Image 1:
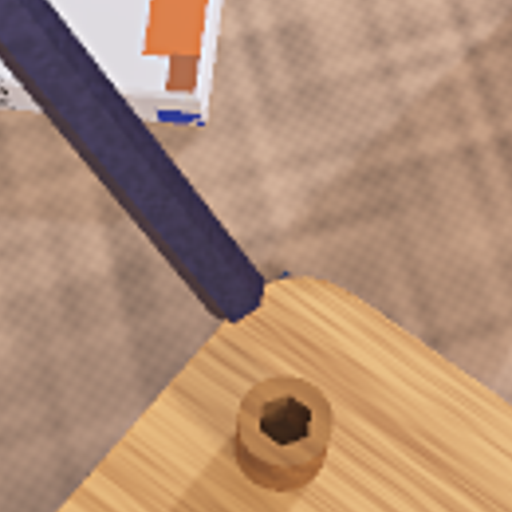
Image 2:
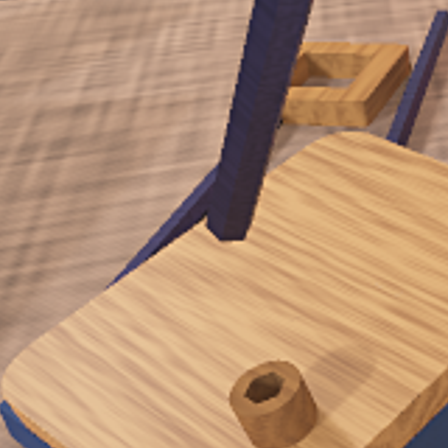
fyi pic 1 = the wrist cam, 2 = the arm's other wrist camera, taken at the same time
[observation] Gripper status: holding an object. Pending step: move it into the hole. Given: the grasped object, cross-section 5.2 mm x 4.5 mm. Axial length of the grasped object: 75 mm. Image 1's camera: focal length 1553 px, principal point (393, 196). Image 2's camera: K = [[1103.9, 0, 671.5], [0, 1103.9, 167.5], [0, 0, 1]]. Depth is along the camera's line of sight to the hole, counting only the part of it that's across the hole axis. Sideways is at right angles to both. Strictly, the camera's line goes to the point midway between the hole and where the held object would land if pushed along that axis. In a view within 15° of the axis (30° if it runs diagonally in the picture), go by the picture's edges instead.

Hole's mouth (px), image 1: (285, 420)
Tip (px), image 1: (241, 300)
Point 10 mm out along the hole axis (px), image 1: (292, 379)
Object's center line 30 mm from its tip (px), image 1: (33, 41)
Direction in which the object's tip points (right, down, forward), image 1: [0.42, 0.64, 0.64]
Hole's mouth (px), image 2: (264, 387)
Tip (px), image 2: (228, 225)
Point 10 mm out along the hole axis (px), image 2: (236, 335)
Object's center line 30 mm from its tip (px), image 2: (267, 69)
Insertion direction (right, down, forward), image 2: [0.12, 0.78, 0.62]
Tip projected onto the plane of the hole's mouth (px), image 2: (305, 380)
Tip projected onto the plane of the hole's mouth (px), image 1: (229, 424)
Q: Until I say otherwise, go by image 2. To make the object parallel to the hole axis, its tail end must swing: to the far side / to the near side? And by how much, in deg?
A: Far side, 31°
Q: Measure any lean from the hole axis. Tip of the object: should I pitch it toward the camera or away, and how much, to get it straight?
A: Toward, 31°
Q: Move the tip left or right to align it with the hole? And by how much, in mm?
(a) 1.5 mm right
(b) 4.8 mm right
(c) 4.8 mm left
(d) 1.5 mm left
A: c
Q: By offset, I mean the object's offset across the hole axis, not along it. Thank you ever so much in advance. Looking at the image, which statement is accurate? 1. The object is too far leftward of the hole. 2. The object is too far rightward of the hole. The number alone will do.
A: 2
